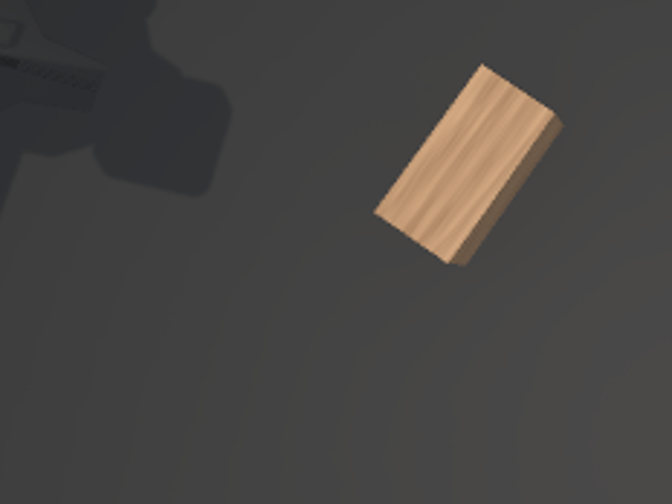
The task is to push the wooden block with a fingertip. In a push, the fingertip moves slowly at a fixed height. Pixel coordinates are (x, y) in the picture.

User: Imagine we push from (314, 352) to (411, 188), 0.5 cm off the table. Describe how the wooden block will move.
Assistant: It slides, and turns clockwise by about 15° (seen from above).
